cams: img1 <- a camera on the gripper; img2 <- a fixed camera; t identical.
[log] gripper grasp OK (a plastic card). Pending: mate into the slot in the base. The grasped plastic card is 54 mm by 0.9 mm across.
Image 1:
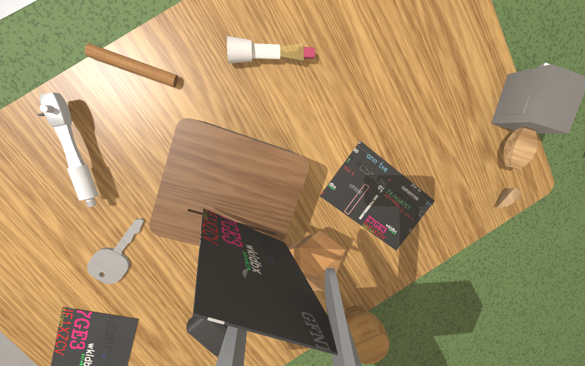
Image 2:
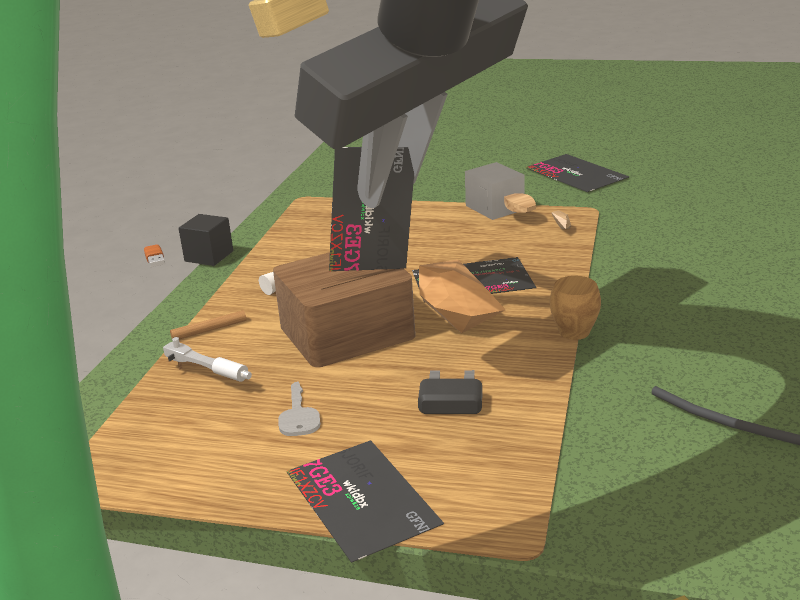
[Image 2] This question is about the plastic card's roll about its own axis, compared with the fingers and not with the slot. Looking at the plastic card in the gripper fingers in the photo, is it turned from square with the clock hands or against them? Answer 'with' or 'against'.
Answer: with

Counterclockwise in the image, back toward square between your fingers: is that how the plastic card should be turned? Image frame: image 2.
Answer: Yes

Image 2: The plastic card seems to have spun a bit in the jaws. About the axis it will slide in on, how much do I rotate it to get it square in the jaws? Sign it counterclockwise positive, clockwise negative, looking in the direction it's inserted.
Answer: 30.6°

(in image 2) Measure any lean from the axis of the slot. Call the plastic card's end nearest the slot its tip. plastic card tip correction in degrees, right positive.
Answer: 8.0

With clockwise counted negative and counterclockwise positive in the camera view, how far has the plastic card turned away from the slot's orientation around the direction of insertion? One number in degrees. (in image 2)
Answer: -10.6°

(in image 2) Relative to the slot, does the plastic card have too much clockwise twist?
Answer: Yes.

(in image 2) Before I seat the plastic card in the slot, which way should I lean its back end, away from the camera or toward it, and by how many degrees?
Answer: Toward the camera, by 2.9 degrees.

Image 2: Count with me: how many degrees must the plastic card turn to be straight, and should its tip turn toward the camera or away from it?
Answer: 2.9 degrees, away from the camera.

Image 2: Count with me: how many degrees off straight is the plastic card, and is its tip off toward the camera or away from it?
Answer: 2.9 degrees, toward the camera.

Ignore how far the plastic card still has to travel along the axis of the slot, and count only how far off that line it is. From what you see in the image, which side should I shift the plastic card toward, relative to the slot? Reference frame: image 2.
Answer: The left

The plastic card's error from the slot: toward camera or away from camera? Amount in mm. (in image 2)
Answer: Away from camera, 3.8 mm.

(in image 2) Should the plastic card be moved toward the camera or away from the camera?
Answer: toward the camera
